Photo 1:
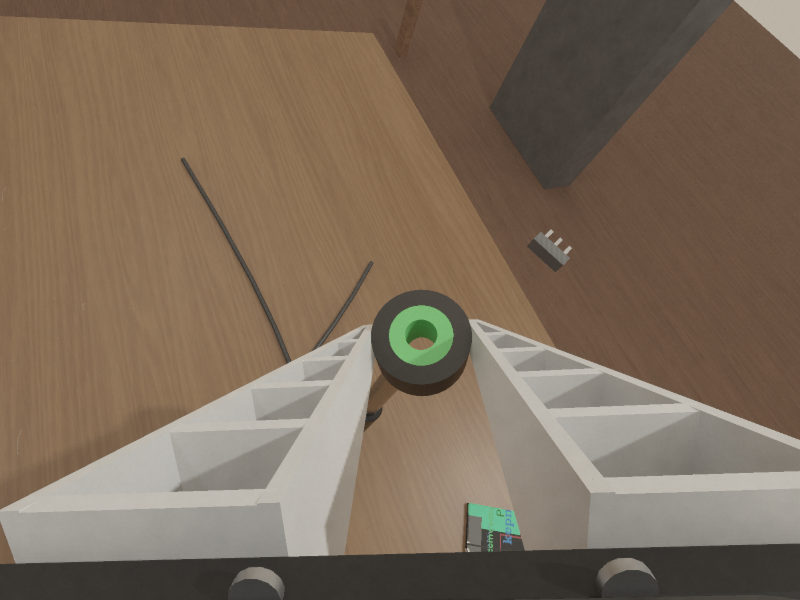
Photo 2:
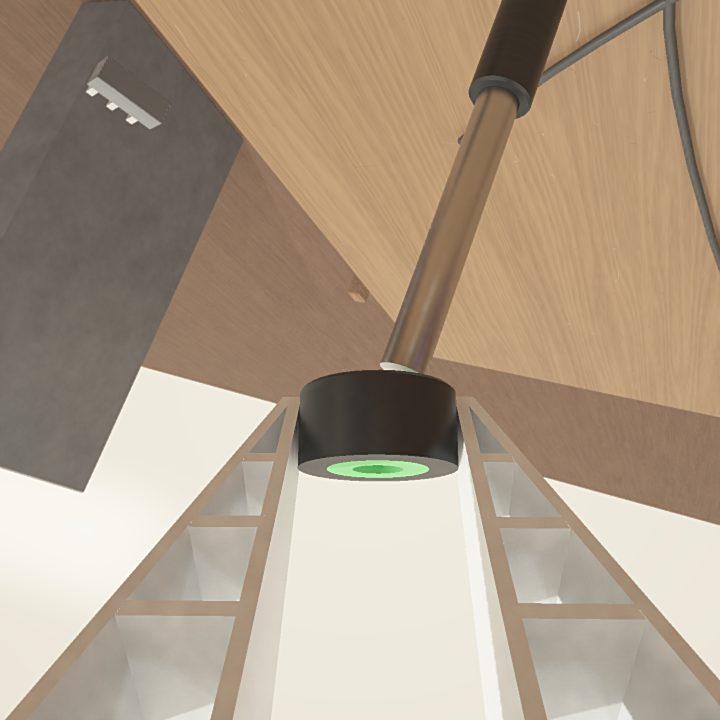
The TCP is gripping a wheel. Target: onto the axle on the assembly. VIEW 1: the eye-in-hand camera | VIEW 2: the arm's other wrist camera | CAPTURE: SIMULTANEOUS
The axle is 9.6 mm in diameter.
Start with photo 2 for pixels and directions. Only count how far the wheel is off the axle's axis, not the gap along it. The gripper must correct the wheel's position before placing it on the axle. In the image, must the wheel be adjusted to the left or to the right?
To the right

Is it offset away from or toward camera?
Away

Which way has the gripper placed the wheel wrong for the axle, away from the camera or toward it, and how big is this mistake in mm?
Away from the camera, 1.6 mm.

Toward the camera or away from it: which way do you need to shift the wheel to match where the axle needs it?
Toward

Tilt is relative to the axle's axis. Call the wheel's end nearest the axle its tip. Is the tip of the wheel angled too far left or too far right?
Too far left

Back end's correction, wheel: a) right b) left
b

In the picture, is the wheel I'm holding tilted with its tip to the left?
Yes

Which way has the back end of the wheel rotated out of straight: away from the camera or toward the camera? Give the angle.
Toward the camera, 4°

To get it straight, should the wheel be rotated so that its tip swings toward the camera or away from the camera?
Toward the camera
